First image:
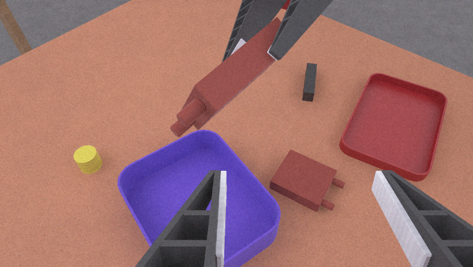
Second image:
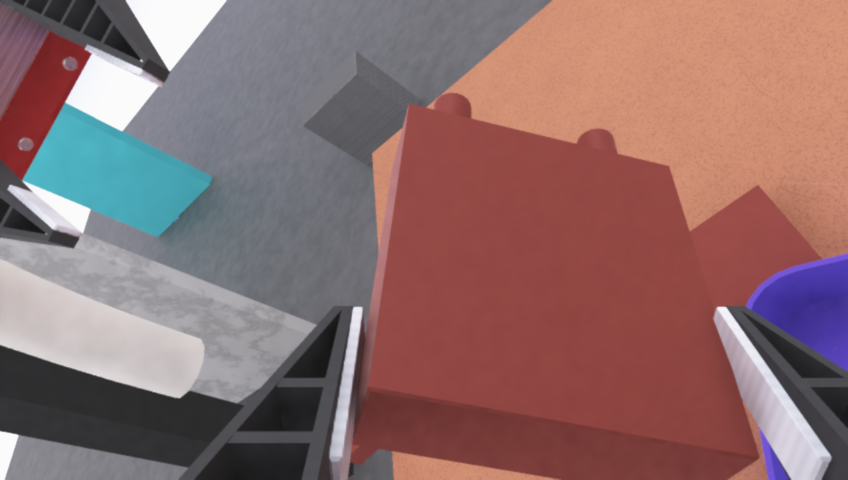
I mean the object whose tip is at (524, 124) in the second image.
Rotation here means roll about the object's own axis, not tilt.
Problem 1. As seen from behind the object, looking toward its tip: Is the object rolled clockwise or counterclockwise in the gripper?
Clockwise
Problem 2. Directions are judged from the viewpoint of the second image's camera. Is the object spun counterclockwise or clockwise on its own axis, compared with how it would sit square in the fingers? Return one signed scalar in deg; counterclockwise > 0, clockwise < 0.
-13
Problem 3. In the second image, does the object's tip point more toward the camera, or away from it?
Away
